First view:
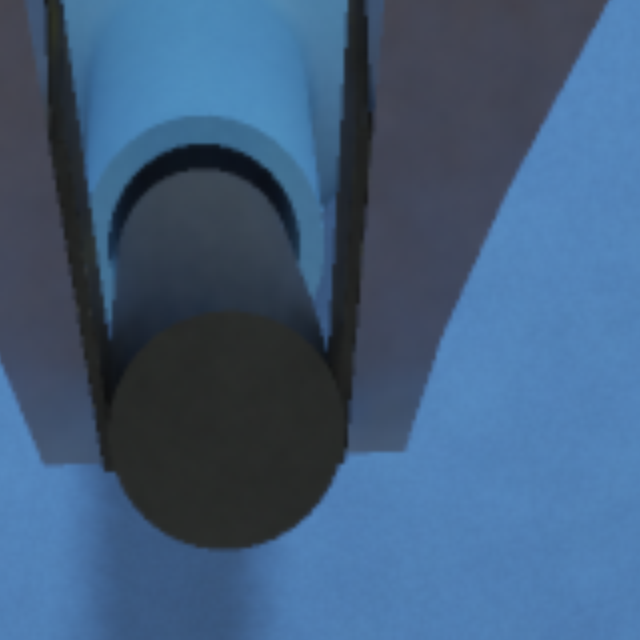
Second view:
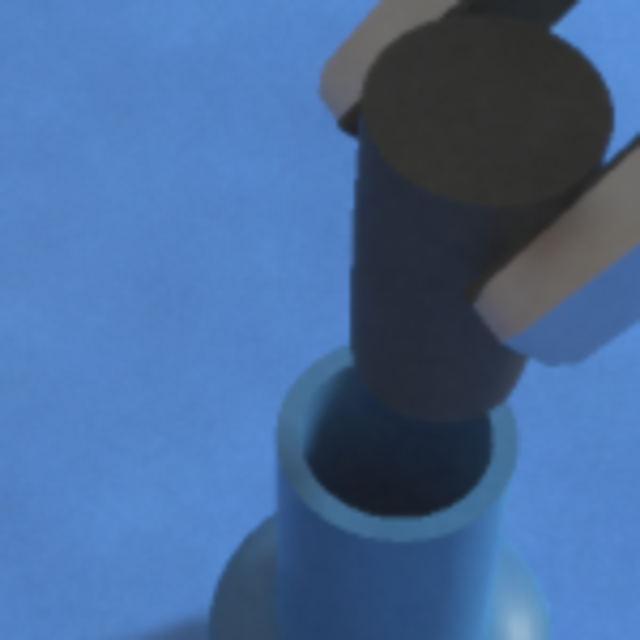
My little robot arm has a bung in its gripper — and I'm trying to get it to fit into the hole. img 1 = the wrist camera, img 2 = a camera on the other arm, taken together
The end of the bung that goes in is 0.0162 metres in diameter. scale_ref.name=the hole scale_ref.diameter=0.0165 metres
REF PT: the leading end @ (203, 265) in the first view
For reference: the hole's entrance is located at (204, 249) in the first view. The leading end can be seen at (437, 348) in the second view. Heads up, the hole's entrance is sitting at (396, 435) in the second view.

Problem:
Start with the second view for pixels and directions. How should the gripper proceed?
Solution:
Tilt the bung's rear end 3 degrees left, pivoting on its leading end. Shift the bung 3 mm left and 2 mm closer to the camera. Then slide it straight in.
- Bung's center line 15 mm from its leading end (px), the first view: (214, 346)
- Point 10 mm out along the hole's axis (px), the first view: (206, 303)
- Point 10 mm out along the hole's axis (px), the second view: (402, 369)
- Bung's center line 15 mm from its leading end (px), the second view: (460, 237)
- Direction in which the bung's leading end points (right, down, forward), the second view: [0.02, 0.55, 0.83]
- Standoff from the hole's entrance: 11 mm
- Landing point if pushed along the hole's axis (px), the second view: (429, 419)
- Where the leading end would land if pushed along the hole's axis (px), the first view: (201, 208)
